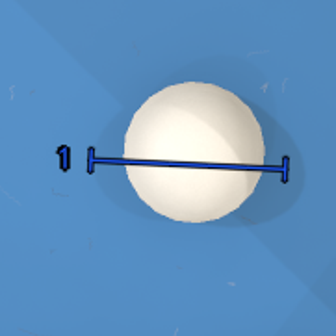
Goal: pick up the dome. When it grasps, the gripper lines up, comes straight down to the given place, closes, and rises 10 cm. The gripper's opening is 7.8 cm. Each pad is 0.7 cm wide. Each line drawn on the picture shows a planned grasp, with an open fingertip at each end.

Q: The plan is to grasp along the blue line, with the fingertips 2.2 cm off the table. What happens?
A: It slips out of the fingers as they lift.
